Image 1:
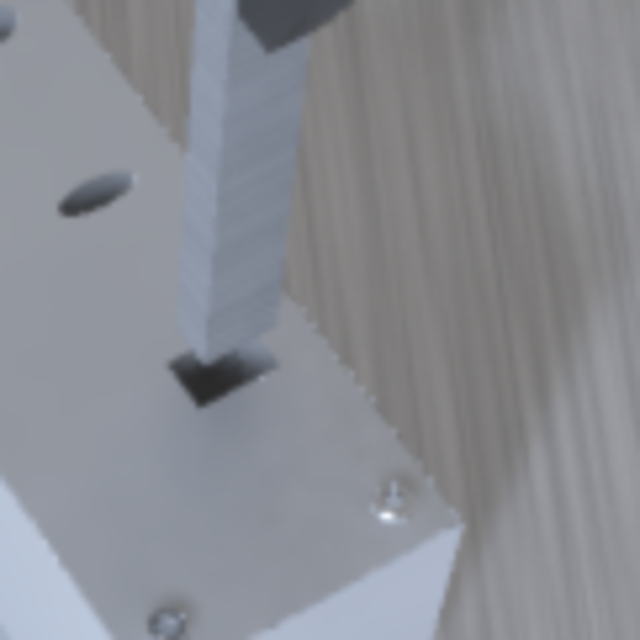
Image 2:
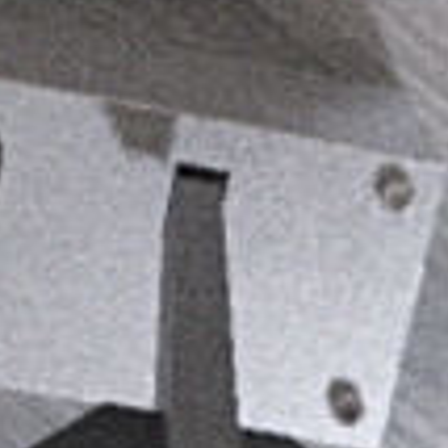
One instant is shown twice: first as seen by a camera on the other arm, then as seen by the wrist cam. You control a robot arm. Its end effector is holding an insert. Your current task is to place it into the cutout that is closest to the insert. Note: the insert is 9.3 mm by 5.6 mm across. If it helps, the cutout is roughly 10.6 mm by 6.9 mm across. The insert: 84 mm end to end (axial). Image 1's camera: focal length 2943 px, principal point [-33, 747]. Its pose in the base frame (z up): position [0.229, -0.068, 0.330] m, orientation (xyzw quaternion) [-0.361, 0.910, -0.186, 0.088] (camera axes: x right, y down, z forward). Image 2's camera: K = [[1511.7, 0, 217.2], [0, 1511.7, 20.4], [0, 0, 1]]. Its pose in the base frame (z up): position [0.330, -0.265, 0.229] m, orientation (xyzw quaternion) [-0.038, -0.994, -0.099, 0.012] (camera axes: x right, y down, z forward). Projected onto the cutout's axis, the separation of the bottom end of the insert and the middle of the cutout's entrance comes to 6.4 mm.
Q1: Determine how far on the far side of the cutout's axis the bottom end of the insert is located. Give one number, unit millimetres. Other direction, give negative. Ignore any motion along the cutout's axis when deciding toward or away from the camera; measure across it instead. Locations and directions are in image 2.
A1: -1

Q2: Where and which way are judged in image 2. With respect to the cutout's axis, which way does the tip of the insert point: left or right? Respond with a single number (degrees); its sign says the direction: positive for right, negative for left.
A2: 1

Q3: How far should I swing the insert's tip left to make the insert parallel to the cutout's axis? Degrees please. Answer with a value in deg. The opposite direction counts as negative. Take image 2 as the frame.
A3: 1

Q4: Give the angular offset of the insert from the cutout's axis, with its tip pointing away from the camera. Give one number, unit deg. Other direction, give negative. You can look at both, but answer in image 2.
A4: 0

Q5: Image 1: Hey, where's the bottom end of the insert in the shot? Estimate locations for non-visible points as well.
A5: [226, 327]

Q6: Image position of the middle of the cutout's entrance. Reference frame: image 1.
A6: [222, 364]

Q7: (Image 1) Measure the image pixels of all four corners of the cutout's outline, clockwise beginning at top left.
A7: [165, 363], [246, 320], [280, 366], [199, 409]

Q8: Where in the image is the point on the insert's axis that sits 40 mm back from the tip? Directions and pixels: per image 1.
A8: [246, 102]

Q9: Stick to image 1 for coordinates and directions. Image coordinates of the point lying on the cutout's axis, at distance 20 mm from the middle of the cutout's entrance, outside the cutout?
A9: [233, 265]

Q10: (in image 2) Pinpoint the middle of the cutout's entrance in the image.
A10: [195, 206]

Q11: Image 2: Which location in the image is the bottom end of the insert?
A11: [191, 218]

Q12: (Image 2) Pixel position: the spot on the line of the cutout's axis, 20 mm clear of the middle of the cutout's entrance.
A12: [198, 262]

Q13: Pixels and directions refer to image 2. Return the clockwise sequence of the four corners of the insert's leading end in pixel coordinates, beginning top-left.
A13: [176, 177], [222, 186], [206, 258], [161, 250]

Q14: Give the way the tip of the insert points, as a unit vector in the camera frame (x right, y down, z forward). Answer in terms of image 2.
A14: [-0.02, -0.19, 0.98]

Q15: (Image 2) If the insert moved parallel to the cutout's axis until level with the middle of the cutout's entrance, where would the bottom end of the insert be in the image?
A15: [191, 201]

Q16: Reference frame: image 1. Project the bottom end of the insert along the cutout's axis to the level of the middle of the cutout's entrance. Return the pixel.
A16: [223, 358]
